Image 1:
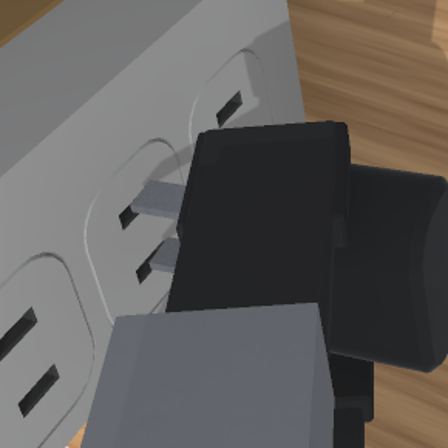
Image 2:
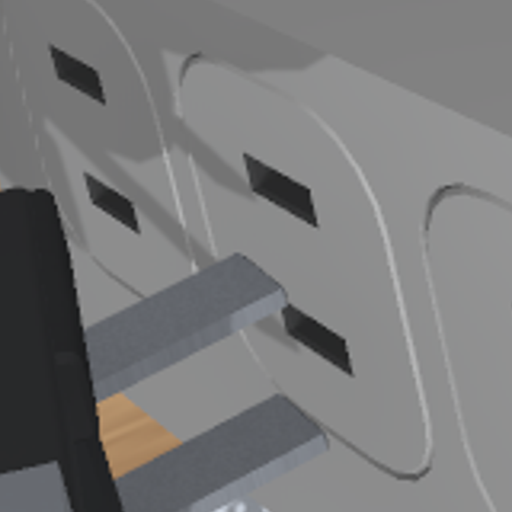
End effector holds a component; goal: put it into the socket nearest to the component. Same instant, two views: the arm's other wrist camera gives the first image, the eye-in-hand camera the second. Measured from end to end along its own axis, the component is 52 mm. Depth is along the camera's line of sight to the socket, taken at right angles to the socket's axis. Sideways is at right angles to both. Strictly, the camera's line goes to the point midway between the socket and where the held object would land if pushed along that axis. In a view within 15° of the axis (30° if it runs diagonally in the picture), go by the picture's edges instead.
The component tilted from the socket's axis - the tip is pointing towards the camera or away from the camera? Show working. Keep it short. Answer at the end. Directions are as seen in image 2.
If it were straight, the component would be seen about 67° from end-on
It's seen about 72° from end-on
Its rear end leans 72 - 67 = 5° away from the camera, so its tip points towards the camera
So: towards

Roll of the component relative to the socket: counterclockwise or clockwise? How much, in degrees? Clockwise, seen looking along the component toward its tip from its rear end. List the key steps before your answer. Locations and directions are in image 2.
Across its tip, its midline runs from (263, 267) to (309, 427)
Matched to the socket, that would run from (263, 267) to (309, 427)
So it's rolled about 0°
So: 0°
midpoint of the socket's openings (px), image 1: (144, 235)
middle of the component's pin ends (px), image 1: (148, 224)
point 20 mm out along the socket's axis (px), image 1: (242, 265)
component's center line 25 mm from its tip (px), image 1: (284, 248)
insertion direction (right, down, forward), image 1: [-0.90, -0.17, 0.40]
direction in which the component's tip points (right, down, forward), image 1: [-0.93, -0.09, 0.35]
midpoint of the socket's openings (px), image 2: (297, 264)
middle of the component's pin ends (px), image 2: (286, 348)
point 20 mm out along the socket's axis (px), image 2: (71, 388)
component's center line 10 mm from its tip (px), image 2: (169, 409)
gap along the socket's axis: 3.4 mm
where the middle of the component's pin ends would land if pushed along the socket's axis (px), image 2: (323, 327)
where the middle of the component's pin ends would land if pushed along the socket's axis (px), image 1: (132, 219)

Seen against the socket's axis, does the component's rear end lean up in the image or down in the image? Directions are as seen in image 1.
up

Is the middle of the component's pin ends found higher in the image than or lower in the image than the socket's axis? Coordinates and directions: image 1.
higher

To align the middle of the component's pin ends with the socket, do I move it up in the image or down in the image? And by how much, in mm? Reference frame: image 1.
1.9 mm down
